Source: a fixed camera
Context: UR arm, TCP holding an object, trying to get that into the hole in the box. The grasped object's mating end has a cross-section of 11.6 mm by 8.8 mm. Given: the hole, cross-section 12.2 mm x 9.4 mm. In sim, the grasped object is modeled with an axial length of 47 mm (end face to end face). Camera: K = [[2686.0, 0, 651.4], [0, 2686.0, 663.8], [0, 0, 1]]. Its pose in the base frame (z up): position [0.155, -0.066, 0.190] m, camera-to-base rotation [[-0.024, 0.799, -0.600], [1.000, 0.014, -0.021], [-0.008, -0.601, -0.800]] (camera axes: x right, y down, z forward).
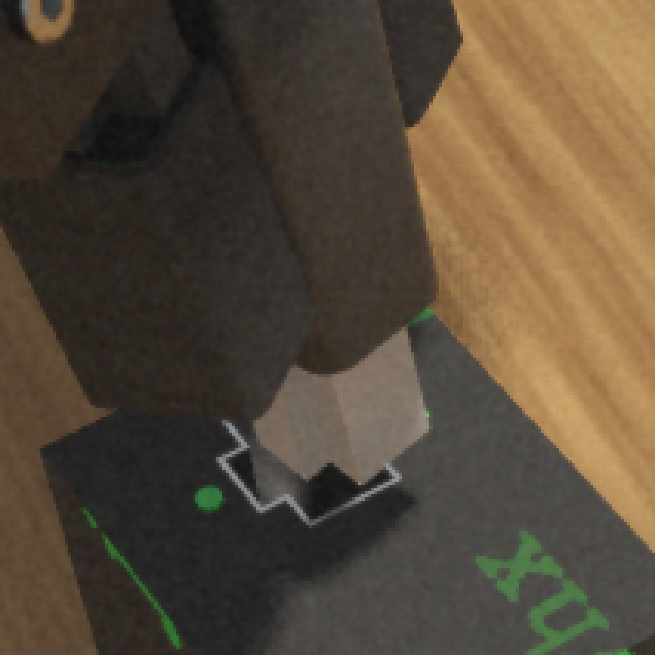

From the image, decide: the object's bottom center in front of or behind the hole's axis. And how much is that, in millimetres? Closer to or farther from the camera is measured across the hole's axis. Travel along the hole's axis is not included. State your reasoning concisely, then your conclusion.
Bottom at [341, 418], hole at [310, 449]
Gap along the axis ≈ 7.8 mm
Pushed straight in, it lands at [352, 489]
Its miss has a component of 46.5 px toward the viewer
Scale that way ≈ 10.18 px/mm
Offset = 46.5 / 10.18 = 4.6 mm
=> In front, 4.6 mm
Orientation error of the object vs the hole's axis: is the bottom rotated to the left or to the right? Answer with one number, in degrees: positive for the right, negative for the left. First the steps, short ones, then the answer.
Bottom at [341, 418]
30 mm back along its center line: [254, 109]
If it were straight, that would be at [293, 92]
The difference has a component of 41.2 px to the left
At about 16.26 px/mm, that's 41.2 / 16.26 = 2.5 mm
Its top leans asin(2.5 / 30) = 5° that way, so its bottom points to the right
=> 5
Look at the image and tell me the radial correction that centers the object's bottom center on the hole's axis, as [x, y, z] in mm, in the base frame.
[-3.9, -3.5, 0.0]
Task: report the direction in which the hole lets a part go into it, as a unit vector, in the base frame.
[0.00, 0.00, -1.00]
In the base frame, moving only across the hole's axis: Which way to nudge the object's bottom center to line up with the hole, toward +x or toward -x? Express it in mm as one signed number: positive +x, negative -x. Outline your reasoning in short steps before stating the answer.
Move to the right ≈ -2.6 mm, along [-0.21, 0.98, 0.00]
Move away from the viewer ≈ 4.6 mm, along [-0.98, -0.21, 0.00]
x: -2.6 × -0.21 + 4.6 × -0.98 = -4.0 mm
=> -4.0
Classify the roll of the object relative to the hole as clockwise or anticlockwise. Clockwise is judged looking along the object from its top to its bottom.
Anticlockwise
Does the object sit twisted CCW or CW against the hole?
It sits twisted 11° CCW.
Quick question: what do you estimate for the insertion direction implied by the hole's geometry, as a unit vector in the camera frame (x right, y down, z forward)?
[0.01, 0.60, 0.80]
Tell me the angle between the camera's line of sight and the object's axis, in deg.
41 degrees
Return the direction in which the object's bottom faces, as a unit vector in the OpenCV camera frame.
[0.08, 0.56, 0.83]
